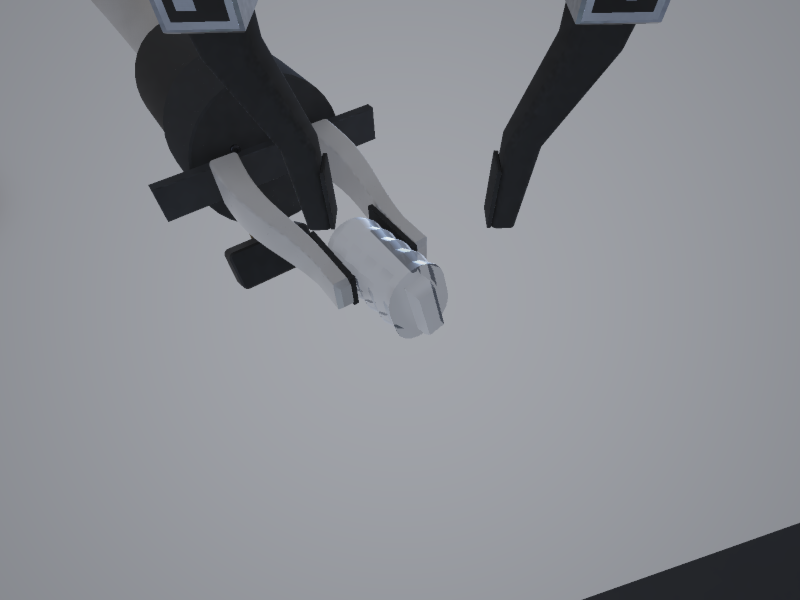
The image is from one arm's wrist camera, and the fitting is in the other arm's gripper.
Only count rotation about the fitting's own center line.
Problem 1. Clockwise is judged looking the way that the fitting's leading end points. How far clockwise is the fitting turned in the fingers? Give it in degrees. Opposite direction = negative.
9
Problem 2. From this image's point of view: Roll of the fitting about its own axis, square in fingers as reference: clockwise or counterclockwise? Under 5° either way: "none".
counterclockwise
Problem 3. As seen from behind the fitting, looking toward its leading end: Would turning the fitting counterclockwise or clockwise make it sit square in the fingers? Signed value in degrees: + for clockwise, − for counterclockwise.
-9
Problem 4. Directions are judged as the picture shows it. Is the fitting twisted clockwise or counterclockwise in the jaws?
counterclockwise
